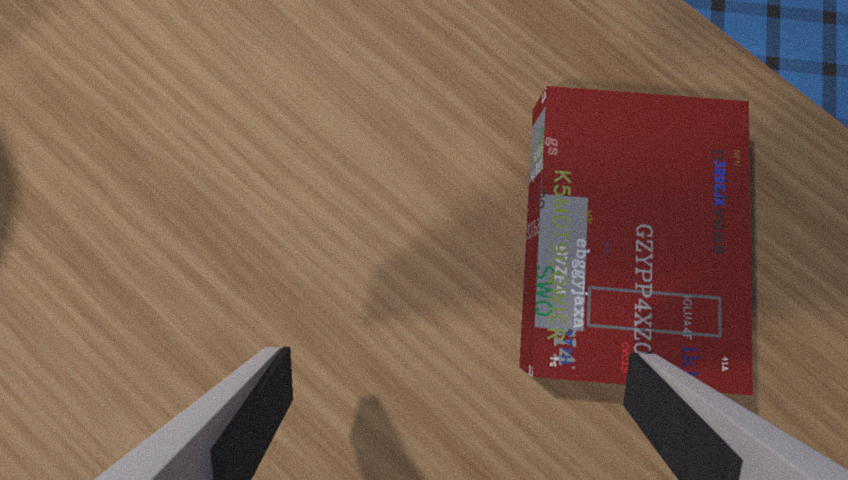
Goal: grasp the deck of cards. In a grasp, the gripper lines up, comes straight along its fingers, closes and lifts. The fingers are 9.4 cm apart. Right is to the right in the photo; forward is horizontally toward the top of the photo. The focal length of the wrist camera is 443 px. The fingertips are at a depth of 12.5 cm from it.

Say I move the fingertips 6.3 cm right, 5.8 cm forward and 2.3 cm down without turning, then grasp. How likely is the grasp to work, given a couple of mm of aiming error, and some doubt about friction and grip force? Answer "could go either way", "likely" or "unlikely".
likely

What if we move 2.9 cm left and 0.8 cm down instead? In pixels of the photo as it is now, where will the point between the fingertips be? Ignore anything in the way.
[360, 371]

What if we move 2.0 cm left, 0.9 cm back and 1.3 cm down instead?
[390, 400]

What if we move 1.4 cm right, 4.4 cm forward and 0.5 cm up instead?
[508, 220]

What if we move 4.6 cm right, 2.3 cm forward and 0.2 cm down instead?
[613, 293]
